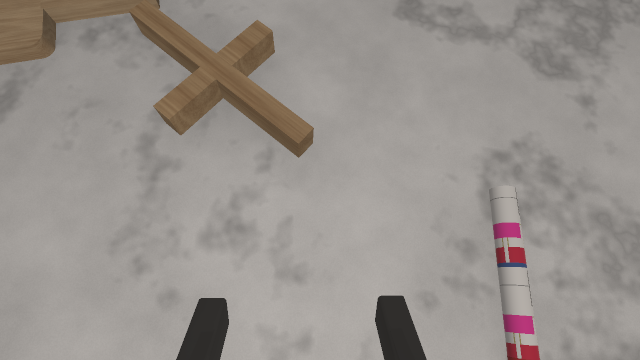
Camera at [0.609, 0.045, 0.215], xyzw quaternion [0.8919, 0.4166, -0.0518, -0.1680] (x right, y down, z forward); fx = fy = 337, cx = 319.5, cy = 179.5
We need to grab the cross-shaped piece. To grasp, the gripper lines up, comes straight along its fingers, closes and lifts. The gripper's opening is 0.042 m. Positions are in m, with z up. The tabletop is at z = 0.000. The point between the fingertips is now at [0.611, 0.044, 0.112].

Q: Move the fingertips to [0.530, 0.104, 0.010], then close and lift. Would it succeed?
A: No

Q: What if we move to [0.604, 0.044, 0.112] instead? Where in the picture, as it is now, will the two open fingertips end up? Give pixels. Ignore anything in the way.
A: [215, 289] and [360, 287]

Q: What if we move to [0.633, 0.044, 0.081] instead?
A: [283, 359] and [400, 357]
